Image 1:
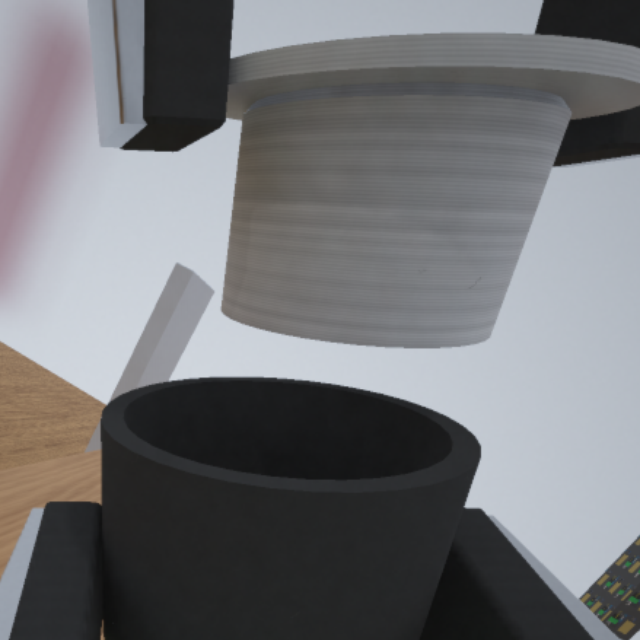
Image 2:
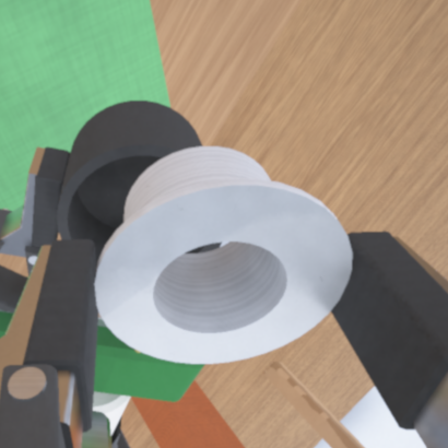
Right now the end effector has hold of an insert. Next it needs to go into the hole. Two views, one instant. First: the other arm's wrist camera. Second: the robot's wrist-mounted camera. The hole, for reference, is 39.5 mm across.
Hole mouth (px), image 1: [278, 417]
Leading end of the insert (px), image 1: [347, 317]
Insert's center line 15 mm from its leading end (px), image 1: [376, 189]
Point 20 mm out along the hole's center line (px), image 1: [304, 241]
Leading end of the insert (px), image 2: [197, 214]
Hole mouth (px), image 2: [140, 223]
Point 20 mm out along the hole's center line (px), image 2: [144, 271]
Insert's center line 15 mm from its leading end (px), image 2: [209, 256]
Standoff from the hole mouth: 11 mm
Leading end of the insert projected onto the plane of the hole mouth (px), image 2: [191, 191]
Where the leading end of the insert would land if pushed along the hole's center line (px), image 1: [332, 394]

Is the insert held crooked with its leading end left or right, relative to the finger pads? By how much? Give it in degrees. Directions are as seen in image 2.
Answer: Left, 1°

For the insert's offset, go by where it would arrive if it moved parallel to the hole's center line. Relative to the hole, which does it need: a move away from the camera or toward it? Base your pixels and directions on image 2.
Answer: away

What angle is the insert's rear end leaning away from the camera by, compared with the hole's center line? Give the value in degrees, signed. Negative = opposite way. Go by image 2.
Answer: 3
